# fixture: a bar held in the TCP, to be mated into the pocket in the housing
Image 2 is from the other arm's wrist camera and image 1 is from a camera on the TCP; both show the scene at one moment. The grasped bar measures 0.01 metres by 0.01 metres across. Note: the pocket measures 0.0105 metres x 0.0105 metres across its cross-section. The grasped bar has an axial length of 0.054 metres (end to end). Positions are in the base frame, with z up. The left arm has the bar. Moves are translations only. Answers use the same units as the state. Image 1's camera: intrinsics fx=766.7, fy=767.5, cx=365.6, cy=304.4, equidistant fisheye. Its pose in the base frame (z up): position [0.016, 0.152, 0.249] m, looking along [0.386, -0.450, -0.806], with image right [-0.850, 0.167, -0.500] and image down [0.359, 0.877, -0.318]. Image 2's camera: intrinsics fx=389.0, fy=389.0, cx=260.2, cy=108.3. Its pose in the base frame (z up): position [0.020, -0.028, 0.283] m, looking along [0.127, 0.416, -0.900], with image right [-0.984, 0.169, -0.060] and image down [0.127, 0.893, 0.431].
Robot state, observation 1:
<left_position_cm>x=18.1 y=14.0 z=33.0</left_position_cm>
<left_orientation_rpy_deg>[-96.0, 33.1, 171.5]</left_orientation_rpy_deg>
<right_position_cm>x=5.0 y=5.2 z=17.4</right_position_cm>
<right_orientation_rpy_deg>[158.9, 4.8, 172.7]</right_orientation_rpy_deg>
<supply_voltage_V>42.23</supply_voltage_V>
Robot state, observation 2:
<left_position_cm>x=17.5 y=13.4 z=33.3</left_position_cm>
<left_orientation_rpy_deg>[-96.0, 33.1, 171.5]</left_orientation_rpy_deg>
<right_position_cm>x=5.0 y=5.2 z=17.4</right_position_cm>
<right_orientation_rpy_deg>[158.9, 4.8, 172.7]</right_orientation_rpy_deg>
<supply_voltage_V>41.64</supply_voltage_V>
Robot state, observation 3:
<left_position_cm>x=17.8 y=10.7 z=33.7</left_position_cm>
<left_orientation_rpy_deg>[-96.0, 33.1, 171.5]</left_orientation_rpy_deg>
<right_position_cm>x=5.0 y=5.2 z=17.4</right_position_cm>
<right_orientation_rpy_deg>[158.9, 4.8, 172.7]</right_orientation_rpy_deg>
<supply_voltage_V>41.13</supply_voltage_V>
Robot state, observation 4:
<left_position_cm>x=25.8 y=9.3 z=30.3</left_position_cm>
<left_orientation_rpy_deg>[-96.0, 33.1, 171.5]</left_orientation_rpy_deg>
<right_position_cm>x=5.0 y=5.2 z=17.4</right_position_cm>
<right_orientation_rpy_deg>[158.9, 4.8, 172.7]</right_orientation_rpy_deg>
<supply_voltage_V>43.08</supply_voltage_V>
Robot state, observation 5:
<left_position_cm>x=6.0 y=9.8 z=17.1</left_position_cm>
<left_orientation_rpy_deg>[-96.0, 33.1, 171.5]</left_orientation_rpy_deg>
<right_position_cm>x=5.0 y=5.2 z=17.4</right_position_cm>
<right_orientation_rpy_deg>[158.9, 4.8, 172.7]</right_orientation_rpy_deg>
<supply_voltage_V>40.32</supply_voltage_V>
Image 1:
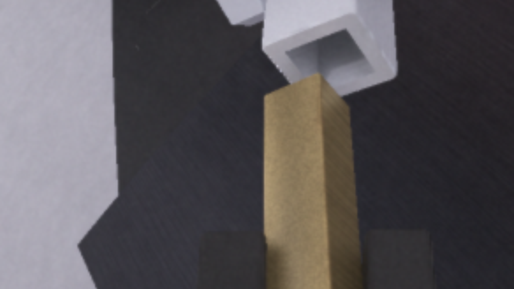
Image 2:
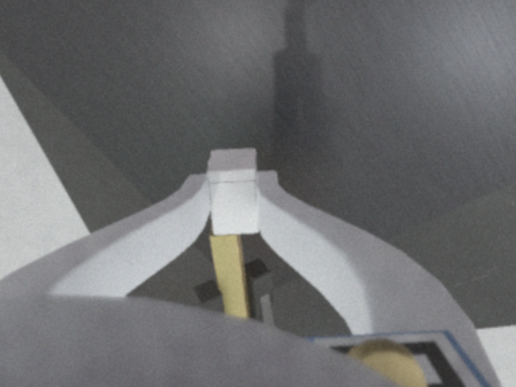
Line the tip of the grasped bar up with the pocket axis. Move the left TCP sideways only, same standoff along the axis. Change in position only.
x=-0.5 y=0.0 z=0.2

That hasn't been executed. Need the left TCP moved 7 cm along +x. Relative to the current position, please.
x=7.0 y=0.0 z=0.0
